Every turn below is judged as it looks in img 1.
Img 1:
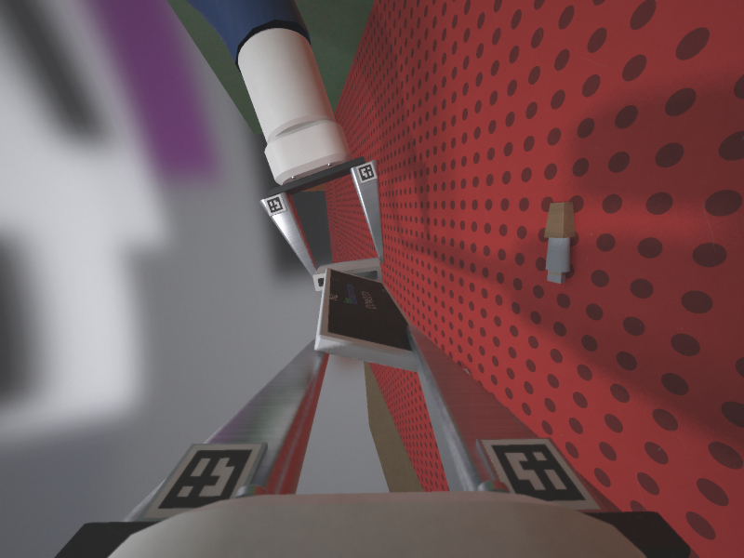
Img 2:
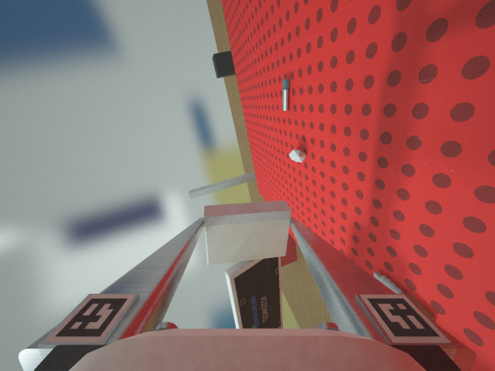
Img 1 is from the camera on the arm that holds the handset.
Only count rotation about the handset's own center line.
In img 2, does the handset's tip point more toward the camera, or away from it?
Toward
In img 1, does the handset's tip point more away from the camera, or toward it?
Away
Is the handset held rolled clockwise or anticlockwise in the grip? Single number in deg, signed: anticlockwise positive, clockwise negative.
-18.1
